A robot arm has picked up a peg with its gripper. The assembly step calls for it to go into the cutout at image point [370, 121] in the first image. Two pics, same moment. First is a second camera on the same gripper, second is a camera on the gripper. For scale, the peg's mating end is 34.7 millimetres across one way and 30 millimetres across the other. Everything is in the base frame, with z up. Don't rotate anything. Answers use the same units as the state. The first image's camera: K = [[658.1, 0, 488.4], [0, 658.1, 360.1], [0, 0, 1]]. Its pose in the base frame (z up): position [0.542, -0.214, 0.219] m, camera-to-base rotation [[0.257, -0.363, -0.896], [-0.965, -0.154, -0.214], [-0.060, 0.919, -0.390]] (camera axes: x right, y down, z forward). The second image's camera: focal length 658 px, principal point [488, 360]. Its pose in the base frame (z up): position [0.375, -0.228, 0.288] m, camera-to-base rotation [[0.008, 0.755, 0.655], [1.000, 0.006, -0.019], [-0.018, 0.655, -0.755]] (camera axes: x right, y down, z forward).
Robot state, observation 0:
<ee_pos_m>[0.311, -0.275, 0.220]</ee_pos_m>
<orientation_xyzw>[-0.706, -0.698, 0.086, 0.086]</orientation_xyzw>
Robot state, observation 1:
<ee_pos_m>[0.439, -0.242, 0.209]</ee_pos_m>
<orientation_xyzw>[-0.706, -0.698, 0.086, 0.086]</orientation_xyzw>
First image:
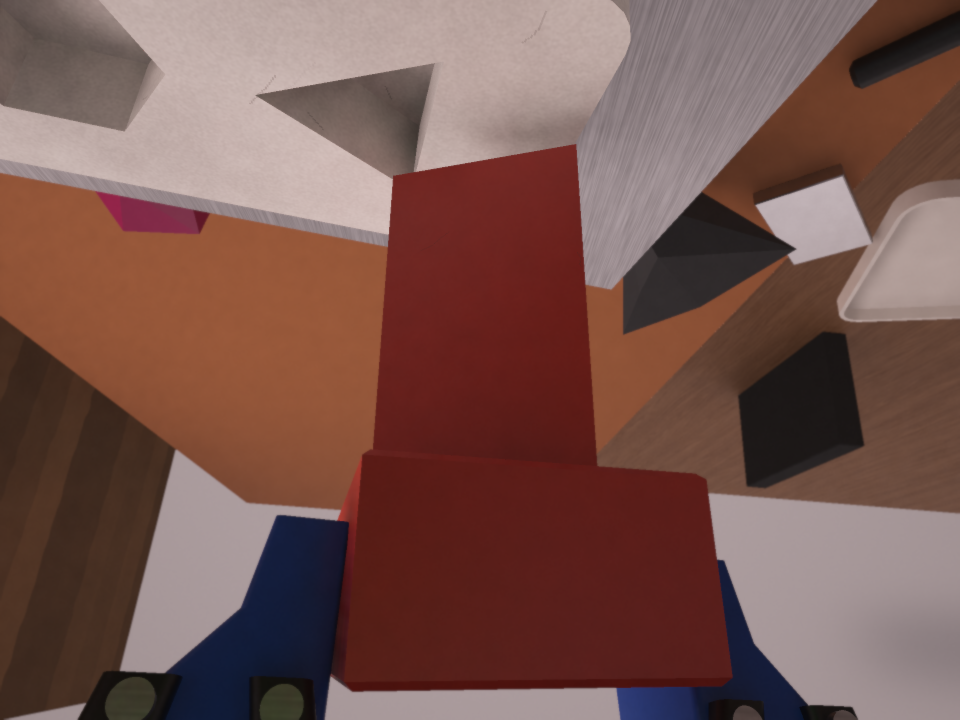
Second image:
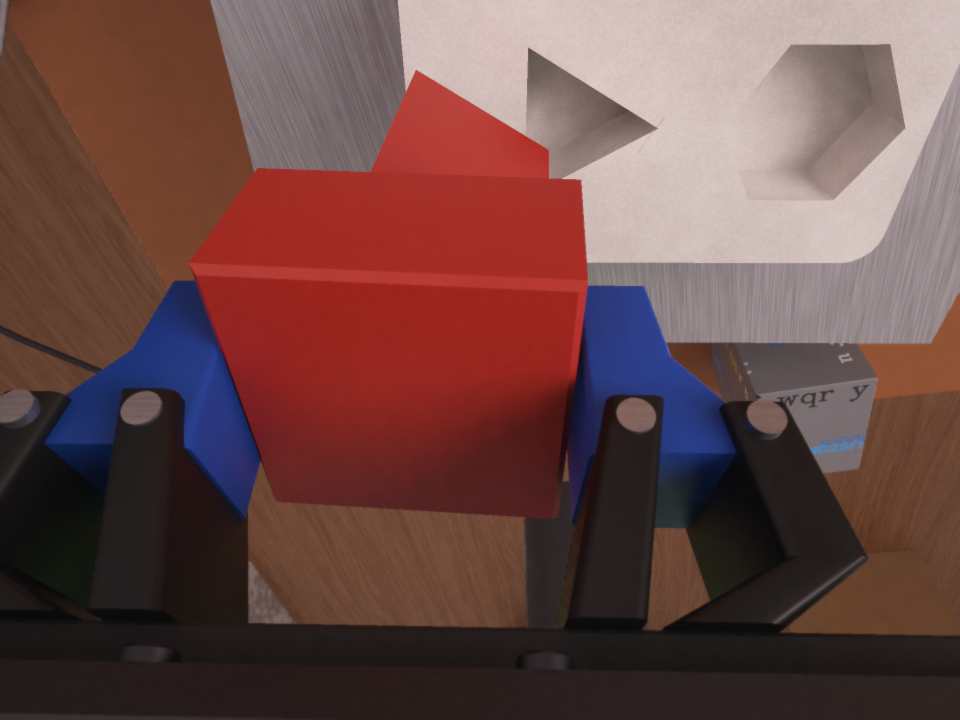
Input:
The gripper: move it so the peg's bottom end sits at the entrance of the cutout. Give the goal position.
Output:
[0.439, -0.216, 0.198]

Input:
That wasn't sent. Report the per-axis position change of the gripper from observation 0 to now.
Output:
[0.128, 0.033, -0.011]
